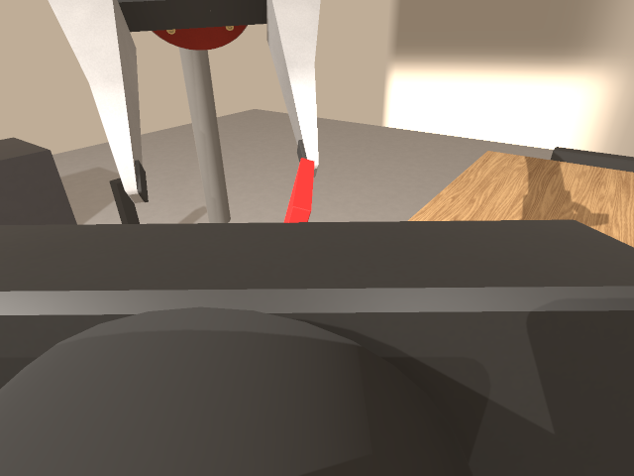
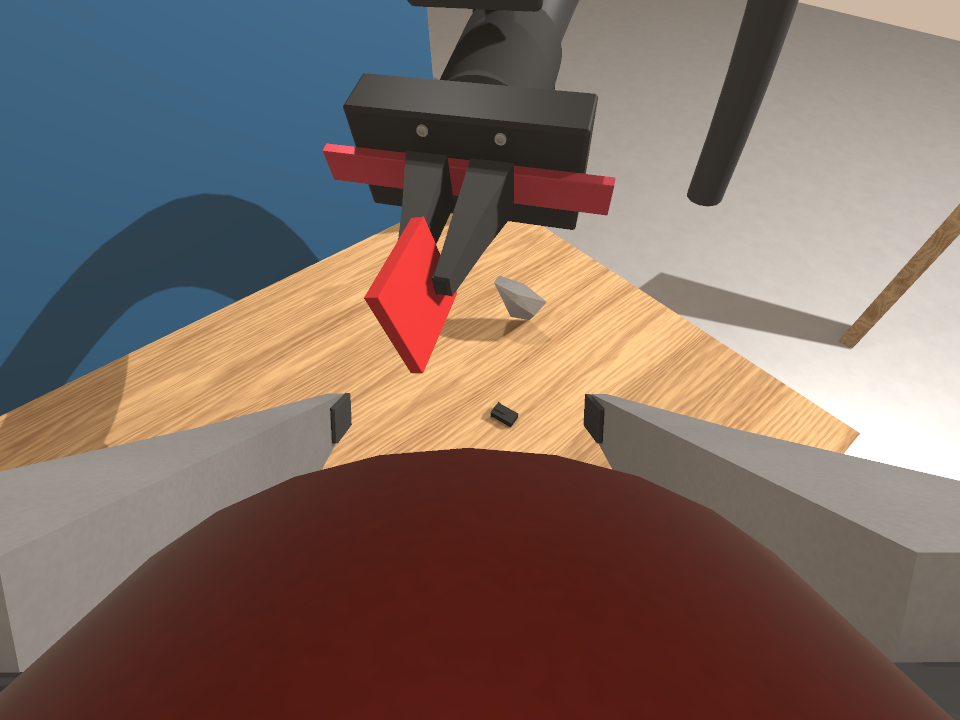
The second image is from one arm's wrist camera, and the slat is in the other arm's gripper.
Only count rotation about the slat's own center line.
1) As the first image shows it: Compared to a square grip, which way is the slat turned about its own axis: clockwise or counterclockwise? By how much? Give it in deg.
17° clockwise

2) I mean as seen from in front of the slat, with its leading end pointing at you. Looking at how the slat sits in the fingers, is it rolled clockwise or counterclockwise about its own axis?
counterclockwise
